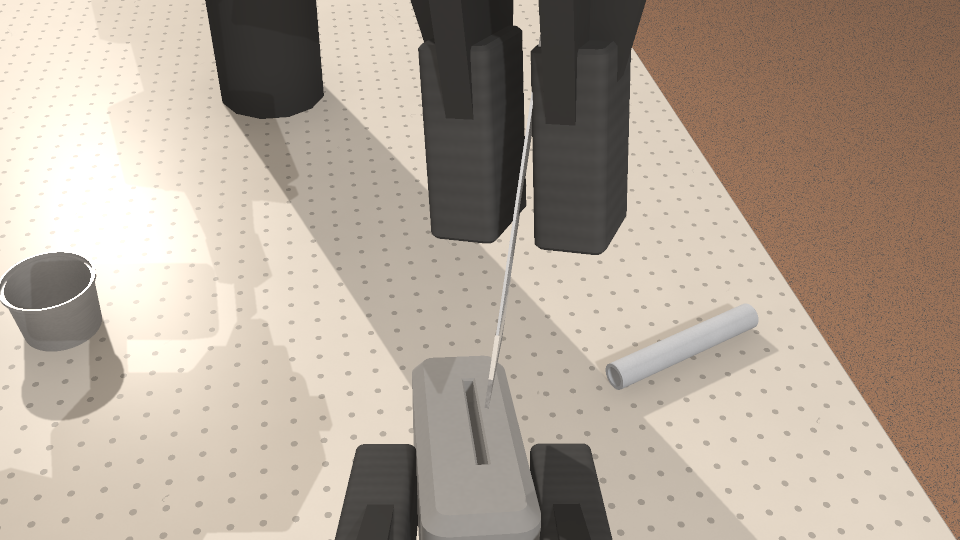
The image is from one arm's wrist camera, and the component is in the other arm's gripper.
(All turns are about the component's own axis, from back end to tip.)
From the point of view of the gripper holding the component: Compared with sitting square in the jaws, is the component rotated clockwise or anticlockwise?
Anticlockwise
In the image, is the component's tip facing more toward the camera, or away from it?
Away
